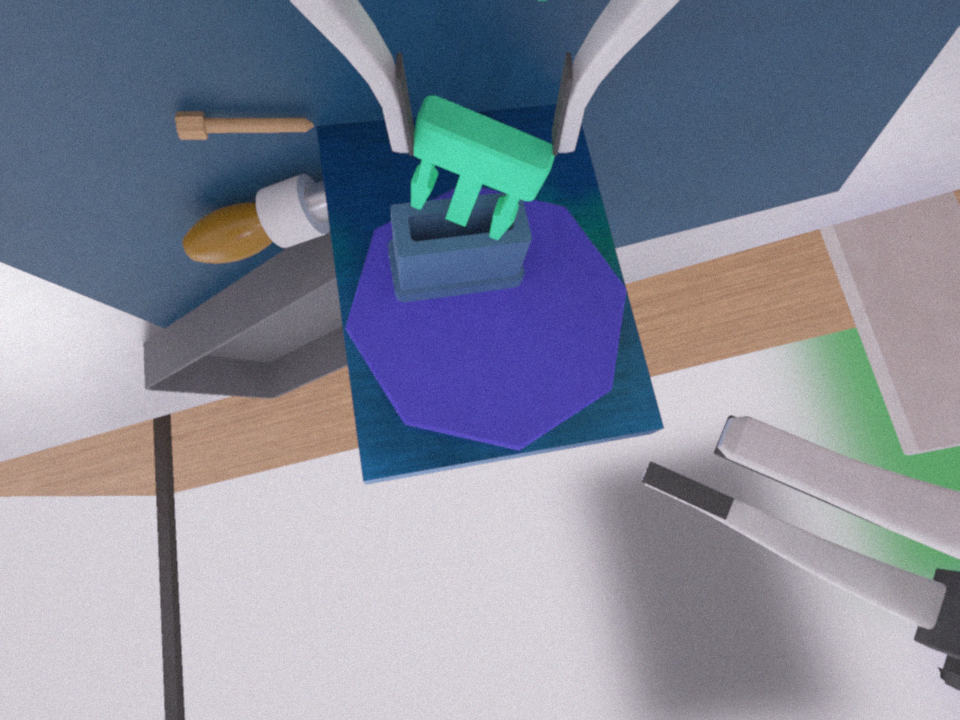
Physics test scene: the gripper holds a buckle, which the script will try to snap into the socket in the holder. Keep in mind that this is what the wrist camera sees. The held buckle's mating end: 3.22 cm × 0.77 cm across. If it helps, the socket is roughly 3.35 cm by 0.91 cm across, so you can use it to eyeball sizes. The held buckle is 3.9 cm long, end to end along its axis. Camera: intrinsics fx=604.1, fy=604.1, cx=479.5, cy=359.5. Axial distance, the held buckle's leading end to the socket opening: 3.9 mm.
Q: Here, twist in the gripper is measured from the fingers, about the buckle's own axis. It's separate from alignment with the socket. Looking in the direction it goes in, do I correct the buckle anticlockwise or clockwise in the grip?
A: anticlockwise
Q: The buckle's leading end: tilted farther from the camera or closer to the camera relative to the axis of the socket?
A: closer
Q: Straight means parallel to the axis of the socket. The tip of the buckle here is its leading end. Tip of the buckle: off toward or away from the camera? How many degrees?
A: Toward, 2°
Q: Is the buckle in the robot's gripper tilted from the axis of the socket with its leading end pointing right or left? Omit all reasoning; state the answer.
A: left
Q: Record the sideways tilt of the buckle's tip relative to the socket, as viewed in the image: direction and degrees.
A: Left, 7°
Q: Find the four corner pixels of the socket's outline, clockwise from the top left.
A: (407, 216), (509, 204), (515, 229), (411, 242)
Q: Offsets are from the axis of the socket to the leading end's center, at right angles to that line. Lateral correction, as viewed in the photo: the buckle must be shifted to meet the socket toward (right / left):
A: Right
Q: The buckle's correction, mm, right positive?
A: 1.3 mm
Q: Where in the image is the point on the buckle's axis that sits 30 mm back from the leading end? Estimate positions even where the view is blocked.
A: (480, 153)
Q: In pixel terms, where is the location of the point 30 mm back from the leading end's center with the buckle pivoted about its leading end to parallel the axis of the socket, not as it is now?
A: (466, 154)
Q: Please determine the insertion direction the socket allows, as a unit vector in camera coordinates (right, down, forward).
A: [-0.10, 0.29, 0.95]
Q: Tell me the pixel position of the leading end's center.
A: (458, 213)
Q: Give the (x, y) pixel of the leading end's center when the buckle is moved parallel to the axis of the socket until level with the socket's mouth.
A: (457, 219)
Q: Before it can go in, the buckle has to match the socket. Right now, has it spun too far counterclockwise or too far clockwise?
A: clockwise
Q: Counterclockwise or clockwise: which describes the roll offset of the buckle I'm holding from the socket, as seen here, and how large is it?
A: Clockwise, 27°.
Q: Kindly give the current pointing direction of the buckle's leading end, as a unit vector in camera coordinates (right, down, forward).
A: [-0.23, 0.31, 0.92]
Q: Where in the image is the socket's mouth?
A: (461, 223)
